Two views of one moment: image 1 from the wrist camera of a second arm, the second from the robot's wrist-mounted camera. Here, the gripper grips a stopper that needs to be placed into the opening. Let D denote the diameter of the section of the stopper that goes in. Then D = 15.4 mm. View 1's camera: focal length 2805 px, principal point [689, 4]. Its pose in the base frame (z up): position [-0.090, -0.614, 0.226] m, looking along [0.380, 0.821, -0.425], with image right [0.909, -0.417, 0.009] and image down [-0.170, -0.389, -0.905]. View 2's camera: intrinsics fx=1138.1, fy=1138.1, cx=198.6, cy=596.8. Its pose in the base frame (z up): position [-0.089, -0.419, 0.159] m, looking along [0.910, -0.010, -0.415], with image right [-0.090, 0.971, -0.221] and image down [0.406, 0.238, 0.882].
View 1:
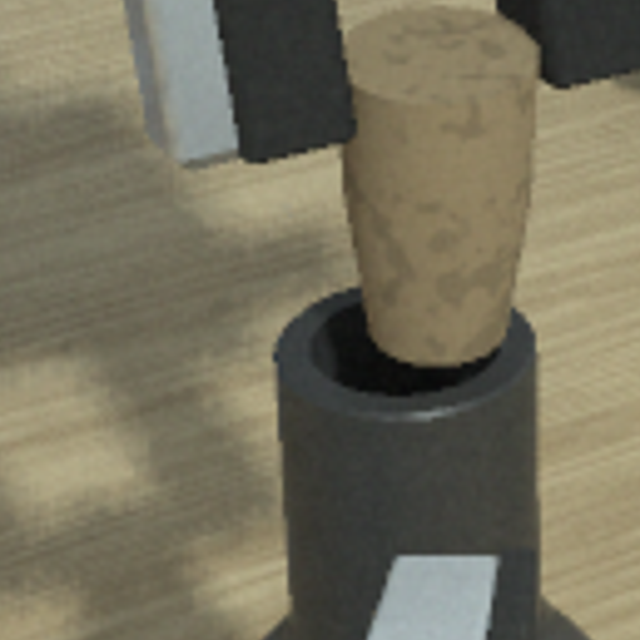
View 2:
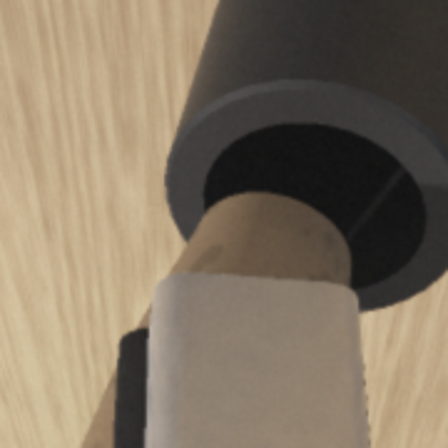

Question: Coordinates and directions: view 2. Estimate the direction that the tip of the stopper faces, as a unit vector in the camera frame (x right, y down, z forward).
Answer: [0.28, -0.87, 0.41]

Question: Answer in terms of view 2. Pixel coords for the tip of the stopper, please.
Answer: [273, 253]

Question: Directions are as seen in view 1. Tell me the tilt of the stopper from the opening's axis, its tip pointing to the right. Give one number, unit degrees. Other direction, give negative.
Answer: -1

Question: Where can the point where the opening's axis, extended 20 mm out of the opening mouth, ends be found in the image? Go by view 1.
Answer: [397, 135]

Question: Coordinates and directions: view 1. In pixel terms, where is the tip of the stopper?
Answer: [438, 325]

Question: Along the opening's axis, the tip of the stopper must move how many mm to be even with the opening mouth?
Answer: 2.4 mm

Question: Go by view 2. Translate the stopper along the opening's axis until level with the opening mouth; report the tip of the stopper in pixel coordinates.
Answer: [279, 229]

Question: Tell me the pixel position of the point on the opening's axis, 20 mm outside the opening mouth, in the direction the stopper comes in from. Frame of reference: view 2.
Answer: [257, 442]

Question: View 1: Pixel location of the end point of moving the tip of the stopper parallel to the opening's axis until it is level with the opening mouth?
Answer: [439, 349]

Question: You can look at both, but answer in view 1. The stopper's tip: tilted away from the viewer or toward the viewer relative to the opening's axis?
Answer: Away

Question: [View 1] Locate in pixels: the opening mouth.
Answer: [405, 343]

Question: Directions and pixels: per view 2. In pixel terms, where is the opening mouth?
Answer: [313, 214]

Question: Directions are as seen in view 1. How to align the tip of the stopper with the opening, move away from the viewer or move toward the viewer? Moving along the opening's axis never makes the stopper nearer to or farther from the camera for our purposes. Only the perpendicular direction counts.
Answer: Away

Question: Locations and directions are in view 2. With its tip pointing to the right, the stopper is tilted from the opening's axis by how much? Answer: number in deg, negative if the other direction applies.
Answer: 3
